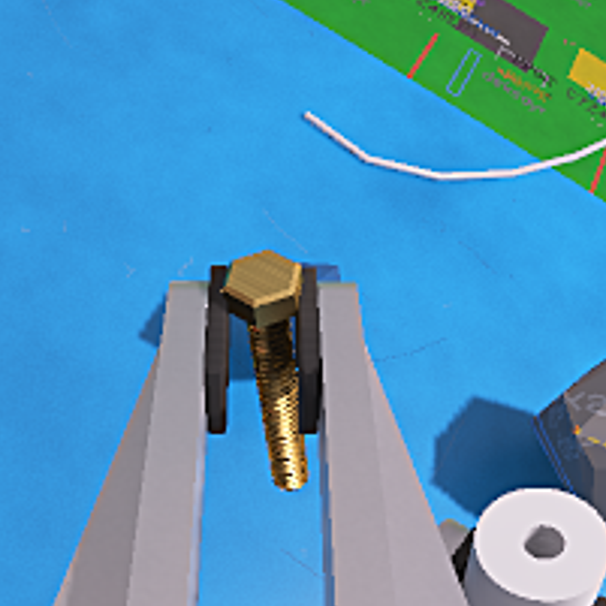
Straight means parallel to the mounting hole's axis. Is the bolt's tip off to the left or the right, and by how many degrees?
The right, 4°

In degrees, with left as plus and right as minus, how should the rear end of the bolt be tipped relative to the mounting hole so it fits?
-4°

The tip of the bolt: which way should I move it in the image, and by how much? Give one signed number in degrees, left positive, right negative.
4°

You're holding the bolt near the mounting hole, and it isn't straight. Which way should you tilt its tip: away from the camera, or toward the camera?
toward

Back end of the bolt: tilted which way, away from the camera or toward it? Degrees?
Toward the camera, 4°

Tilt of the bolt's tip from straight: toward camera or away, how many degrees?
Away, 4°

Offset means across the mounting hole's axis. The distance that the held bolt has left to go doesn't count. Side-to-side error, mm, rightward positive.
-34.2 mm

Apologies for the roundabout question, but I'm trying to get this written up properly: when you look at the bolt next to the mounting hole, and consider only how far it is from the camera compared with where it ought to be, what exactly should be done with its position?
Move it closer to the camera

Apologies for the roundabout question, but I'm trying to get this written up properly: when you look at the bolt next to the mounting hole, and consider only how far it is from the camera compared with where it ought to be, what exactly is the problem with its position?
It's too far from the camera

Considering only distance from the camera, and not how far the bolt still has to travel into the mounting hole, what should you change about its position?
Move it closer to the camera
